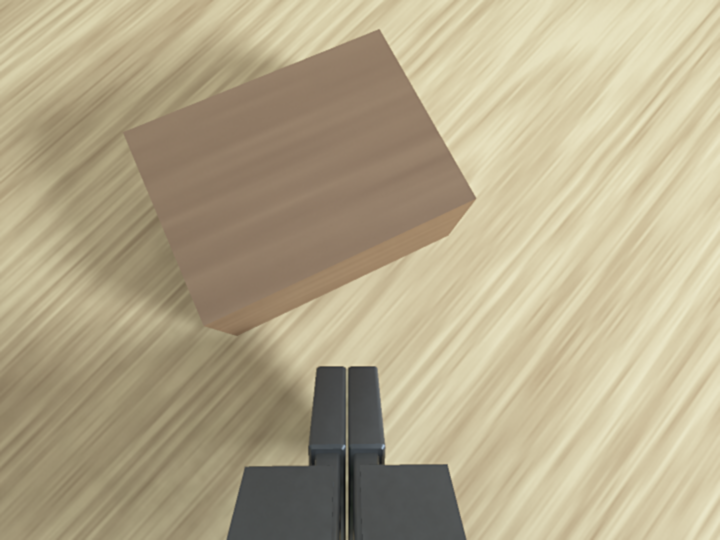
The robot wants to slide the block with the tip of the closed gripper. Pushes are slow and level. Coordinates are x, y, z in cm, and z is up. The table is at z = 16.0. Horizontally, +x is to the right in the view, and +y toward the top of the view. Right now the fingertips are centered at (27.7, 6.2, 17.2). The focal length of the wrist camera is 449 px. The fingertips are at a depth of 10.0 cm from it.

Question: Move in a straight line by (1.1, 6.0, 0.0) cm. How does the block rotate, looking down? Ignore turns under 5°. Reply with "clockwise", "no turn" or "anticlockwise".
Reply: anticlockwise
